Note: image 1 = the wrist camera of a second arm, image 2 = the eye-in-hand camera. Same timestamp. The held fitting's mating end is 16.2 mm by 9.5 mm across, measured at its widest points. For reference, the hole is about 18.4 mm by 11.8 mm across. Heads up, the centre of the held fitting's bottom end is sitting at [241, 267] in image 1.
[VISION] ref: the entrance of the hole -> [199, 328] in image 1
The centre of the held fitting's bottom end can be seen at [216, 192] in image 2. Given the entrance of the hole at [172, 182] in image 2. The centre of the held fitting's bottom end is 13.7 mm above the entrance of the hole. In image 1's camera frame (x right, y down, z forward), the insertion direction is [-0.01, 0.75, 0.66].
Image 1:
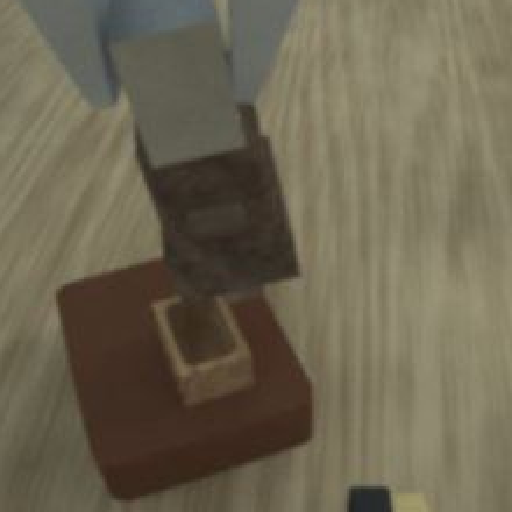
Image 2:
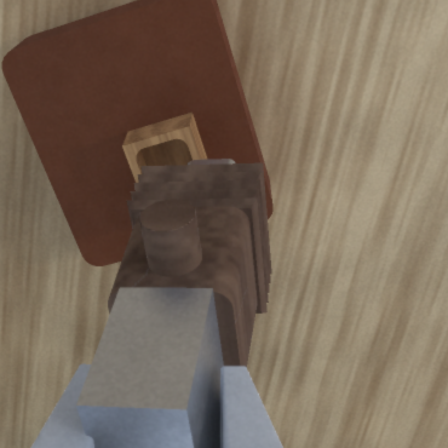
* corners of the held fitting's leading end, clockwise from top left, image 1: [214, 243], [257, 233], [269, 293], [224, 304]
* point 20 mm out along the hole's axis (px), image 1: [188, 259]
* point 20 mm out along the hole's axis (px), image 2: [165, 220]
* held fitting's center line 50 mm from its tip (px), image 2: [170, 376]
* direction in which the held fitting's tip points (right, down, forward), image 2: [0.16, -0.59, 0.79]
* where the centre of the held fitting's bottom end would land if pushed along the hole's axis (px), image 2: [217, 168]
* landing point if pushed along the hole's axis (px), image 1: [245, 313]
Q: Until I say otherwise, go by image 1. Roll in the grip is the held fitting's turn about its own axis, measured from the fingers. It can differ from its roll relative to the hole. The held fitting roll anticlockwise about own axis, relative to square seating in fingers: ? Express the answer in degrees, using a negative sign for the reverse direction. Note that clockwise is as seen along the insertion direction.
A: 8
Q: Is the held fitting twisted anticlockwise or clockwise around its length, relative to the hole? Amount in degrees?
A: clockwise, 12 degrees
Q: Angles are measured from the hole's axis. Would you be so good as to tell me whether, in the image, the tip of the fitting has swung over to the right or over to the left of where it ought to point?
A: It has swung 8° over to the right.
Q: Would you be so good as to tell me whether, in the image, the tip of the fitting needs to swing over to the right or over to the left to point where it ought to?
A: It needs to swing 8° over to the left.
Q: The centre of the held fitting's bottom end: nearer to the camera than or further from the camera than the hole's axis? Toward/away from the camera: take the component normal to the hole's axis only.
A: further
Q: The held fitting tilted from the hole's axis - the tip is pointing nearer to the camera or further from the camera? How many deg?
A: further, 10 degrees
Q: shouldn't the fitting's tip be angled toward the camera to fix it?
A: yes
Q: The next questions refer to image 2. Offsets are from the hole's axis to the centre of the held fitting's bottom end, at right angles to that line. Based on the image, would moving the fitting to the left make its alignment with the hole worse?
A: No
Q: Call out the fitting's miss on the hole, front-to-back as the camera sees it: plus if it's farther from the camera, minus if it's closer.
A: -4.5 mm
